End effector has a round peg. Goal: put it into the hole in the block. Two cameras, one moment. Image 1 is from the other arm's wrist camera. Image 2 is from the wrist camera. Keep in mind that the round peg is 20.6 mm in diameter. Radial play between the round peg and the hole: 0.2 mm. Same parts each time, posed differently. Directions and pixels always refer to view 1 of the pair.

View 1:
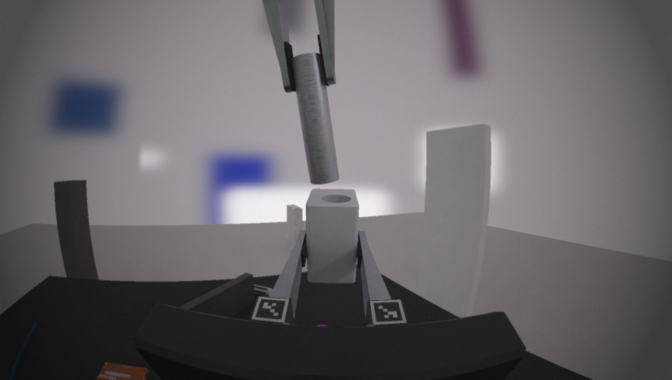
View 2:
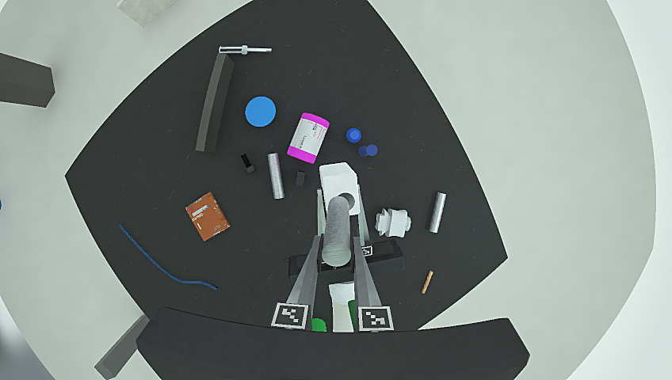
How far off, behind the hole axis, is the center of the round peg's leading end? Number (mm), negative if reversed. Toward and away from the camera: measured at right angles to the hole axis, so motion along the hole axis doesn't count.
+2
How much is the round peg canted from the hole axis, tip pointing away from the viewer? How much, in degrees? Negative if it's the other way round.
+2
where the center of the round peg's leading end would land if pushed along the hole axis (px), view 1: (324, 197)
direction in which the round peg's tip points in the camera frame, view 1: [0.14, 0.95, 0.27]

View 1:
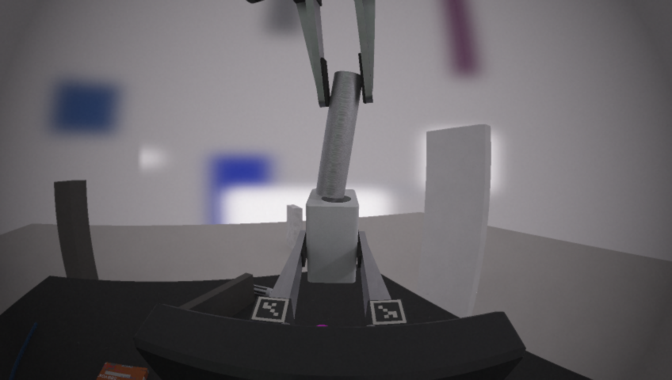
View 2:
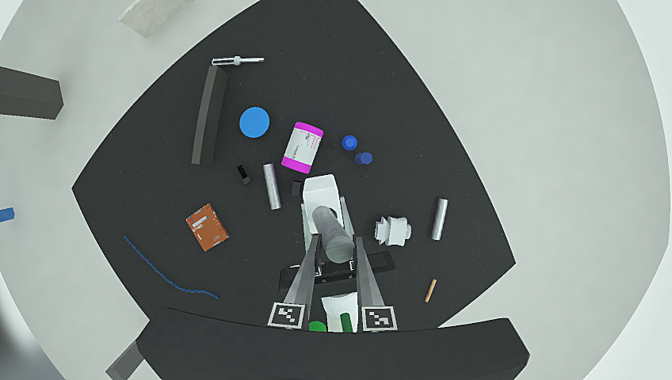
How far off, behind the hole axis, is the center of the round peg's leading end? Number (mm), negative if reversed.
+3
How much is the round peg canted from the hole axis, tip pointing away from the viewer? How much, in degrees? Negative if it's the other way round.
-4
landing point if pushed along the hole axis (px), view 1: (329, 197)
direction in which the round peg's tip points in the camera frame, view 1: [-0.15, 0.97, 0.17]

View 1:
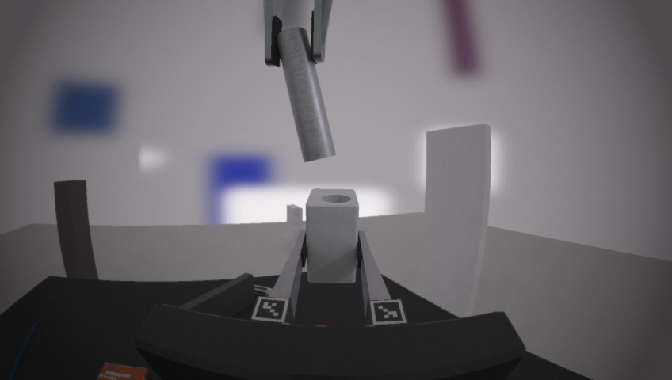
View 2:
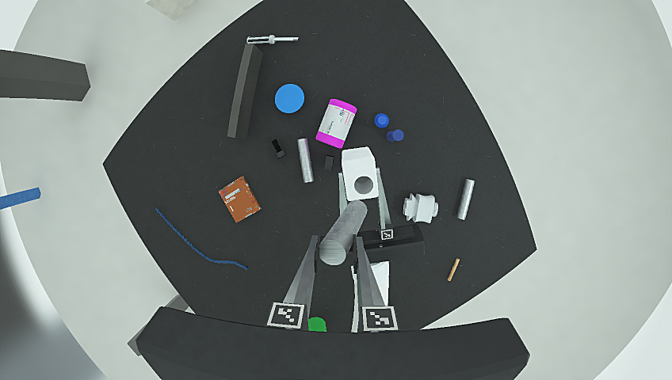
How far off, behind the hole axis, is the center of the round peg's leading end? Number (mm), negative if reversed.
-14
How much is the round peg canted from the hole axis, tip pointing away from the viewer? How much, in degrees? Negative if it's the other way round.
-6
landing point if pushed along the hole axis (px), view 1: (319, 204)
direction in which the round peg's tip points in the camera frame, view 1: [0.22, 0.96, 0.14]

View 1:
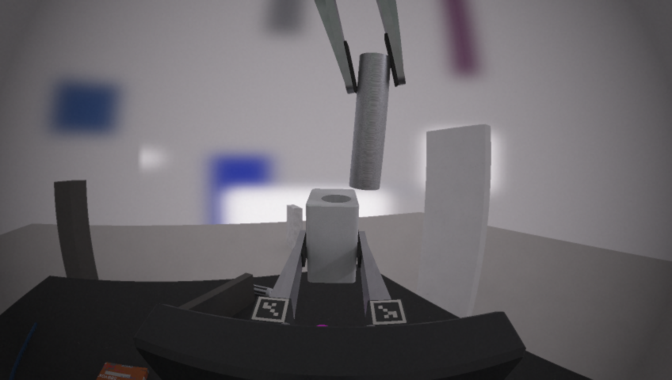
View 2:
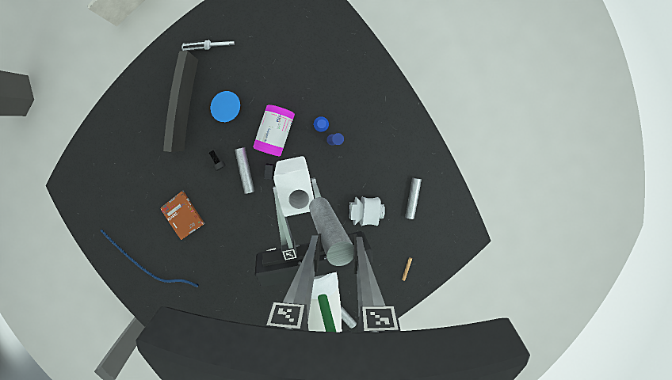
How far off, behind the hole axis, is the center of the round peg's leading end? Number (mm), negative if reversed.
-7
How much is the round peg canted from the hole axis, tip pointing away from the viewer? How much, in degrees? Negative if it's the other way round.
0
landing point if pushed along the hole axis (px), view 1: (363, 202)
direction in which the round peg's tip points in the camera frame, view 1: [-0.08, 0.97, 0.24]

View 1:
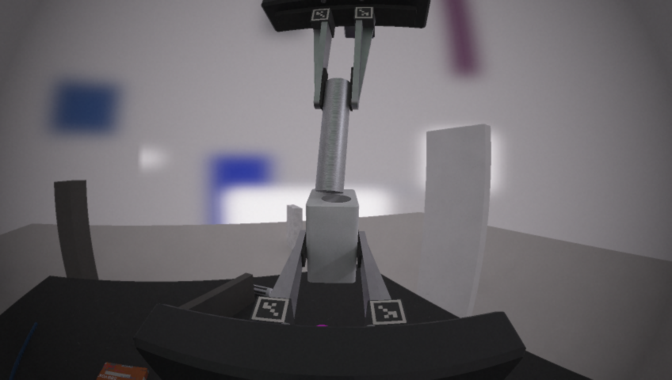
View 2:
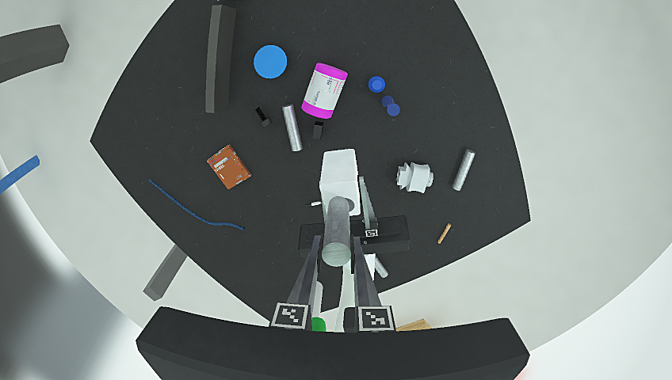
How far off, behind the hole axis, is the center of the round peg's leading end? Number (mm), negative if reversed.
+4
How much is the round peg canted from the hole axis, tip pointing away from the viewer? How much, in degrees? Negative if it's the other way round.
-20
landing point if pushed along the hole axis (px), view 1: (329, 196)
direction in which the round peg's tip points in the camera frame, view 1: [-0.08, 0.99, -0.11]

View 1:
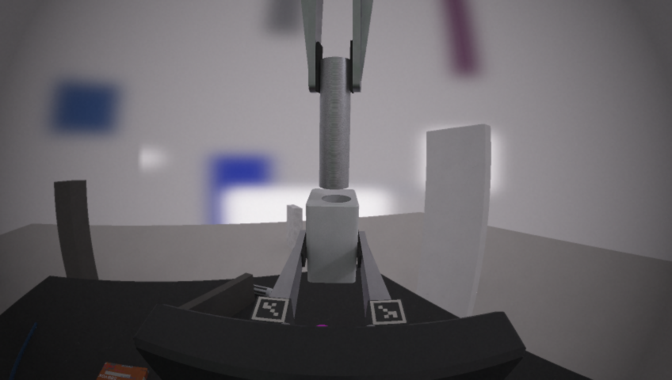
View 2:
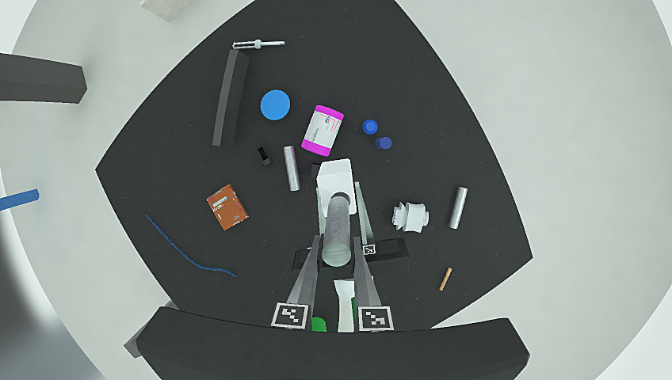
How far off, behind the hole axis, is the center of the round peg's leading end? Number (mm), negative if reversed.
-1
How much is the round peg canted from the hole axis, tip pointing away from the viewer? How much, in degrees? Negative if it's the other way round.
0
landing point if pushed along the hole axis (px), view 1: (333, 198)
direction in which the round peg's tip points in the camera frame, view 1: [-0.02, 0.97, 0.24]
